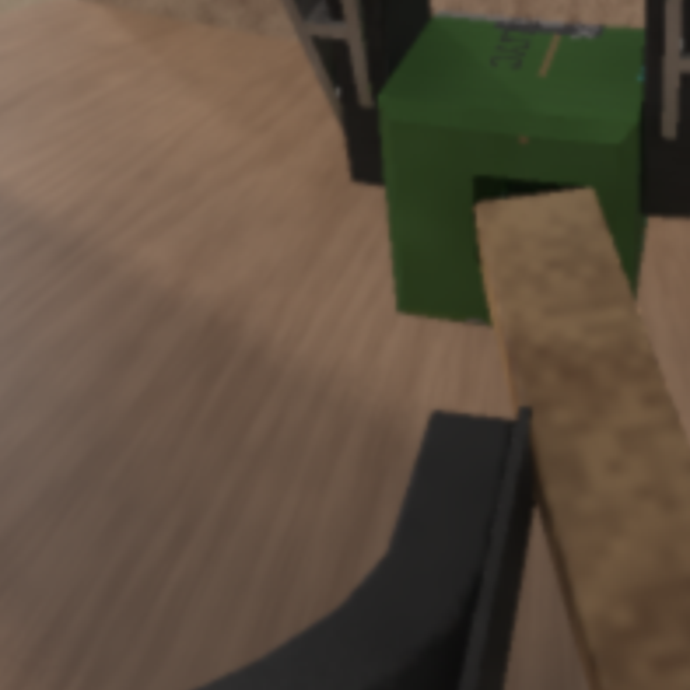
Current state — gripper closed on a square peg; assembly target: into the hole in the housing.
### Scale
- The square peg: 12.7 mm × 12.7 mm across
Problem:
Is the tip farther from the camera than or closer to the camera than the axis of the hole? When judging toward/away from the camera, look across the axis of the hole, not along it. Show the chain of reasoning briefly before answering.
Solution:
Tip at (537, 238), hole at (529, 227)
Gap along the axis ≈ 6.0 mm
Pushed straight in, it lands at (546, 208)
Its miss has a component of 22.5 px closer to the camera
Scale that way ≈ 6.97 px/mm
Offset = 22.5 / 6.97 = 3.2 mm
Answer: closer
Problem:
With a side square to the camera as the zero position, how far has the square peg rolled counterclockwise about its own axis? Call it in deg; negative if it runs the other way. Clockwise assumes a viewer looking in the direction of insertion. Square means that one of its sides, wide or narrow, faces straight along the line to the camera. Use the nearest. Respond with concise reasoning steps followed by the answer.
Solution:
Across its tip, its midline runs from (479, 246) to (595, 229)
Square to the camera, that would run from (480, 251) to (595, 224)
So it's rolled about 8° clockwise
Answer: -8
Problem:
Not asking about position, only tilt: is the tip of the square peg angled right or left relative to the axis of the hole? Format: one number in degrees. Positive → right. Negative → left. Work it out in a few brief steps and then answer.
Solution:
Tip at (537, 238)
50 mm back along its center line: (669, 650)
If it were straight, that would be at (424, 609)
The difference has a component of 255.1 px right
At about 13.83 px/mm, that's 255.1 / 13.83 = 18.4 mm
Its tail end leans asin(18.4 / 50) = 22° that way, so its tip points left
Answer: -22
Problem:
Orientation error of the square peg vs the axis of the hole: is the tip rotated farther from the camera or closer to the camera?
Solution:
closer
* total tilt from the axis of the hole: 22°
